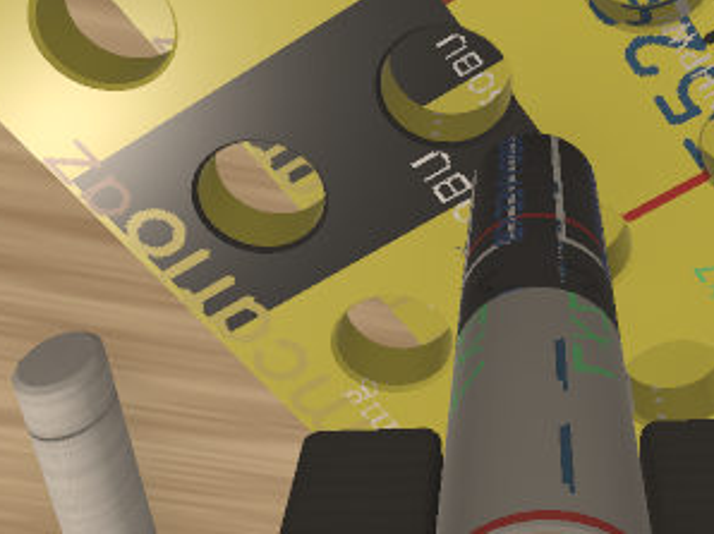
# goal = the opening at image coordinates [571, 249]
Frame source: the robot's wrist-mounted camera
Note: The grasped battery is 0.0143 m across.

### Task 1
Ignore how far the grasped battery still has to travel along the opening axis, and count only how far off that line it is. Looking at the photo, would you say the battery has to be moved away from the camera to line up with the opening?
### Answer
Yes
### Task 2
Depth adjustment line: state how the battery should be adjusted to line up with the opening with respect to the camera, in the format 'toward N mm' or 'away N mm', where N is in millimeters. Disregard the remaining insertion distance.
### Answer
away 10.5 mm
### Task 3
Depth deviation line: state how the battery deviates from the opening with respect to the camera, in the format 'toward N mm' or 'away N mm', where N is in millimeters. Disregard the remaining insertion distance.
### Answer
toward 10.5 mm
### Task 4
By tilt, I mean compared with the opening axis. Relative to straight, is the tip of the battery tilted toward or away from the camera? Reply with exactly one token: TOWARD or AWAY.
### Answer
AWAY
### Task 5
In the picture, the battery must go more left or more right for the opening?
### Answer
More right
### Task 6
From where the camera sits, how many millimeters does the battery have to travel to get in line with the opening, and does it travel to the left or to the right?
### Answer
4.0 mm, to the right
